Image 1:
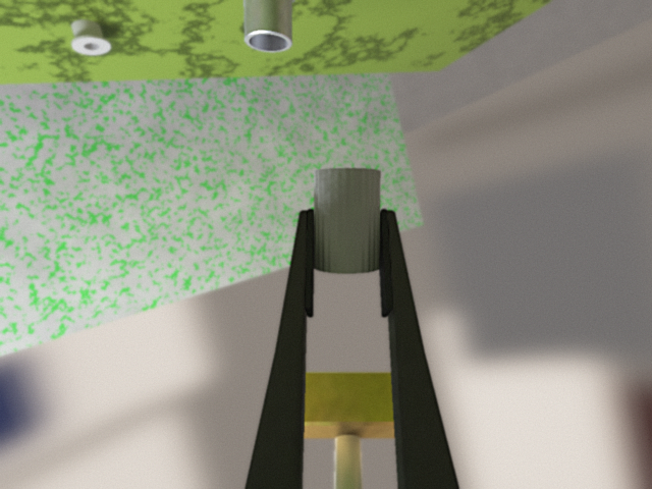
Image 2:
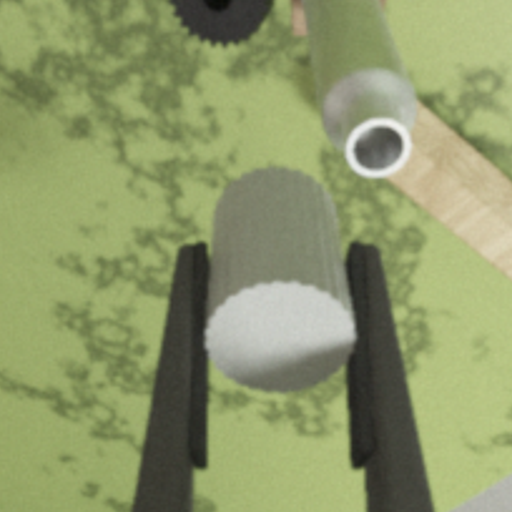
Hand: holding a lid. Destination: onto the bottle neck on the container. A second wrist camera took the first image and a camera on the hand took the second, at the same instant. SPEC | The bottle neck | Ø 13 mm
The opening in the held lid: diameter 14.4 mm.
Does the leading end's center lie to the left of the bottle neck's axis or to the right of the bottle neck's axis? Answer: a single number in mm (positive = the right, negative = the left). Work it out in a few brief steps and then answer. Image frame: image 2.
Leading end at (274, 220), bottle neck at (378, 148)
Gap along the axis ≈ 34.4 mm
Pushed straight on, it lands at (269, 124)
Its miss has a component of 103.7 px to the left
Scale that way ≈ 5.08 px/mm
Offset = 103.7 / 5.08 = 20.4 mm
So: -20.4
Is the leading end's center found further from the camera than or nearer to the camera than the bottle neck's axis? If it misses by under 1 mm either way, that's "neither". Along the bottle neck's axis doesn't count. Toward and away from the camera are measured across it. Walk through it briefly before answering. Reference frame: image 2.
Image 2: leading end at (274, 220), bottle neck at (378, 148)
Image 1: leading end at (347, 171), bottle neck at (268, 42)
Let g be the gap along the axis, d the offset away from image 2's camera, and s the offset to the right in image 2
s ≈ -20.4 mm
In image 2 it looks 6.1 mm out along the axis: 0.49 g + 0.86 d + 0.11 s = 6.1
In image 1 it looks 32.4 mm out along the axis: 0.93 g - 0.35 d + 0.14 s = 32.4
Solving: g = 34.2 mm, d = -9.8 mm
So: Nearer
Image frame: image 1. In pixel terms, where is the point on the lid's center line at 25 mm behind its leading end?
(346, 253)
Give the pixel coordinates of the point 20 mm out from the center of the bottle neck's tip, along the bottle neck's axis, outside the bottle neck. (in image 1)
(270, 117)
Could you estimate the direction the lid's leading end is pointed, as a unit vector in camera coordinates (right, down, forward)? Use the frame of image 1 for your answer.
[0.00, -0.99, -0.10]
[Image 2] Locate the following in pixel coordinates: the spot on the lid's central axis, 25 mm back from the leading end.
(279, 320)
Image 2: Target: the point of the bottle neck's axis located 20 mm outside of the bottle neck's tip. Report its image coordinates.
(392, 201)
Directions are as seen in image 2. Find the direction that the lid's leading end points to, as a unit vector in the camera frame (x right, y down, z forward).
[0.00, -0.64, 0.76]
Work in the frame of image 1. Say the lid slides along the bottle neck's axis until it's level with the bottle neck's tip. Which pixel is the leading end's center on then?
(347, 50)
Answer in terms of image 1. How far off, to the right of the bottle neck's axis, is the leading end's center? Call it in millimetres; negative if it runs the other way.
22.2
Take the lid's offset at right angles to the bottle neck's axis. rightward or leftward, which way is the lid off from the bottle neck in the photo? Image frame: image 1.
rightward
